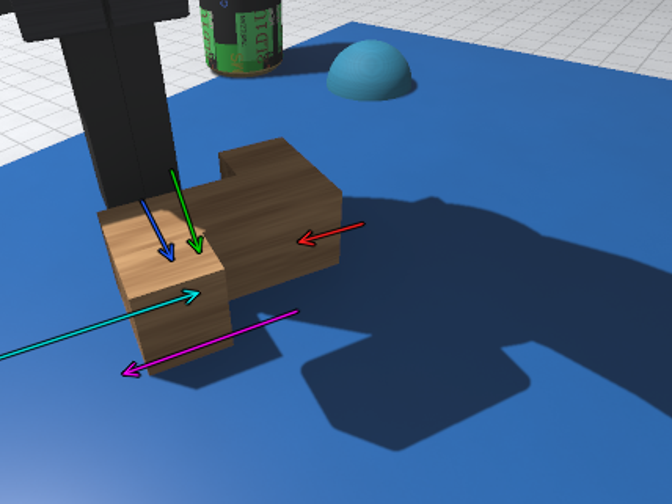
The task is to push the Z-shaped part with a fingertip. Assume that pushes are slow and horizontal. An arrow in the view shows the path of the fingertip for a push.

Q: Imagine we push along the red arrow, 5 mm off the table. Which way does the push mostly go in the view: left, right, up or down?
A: left

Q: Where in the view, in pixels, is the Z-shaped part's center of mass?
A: (225, 239)

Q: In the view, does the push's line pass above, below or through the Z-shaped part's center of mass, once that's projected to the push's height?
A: Through it

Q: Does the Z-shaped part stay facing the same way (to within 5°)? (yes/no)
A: yes
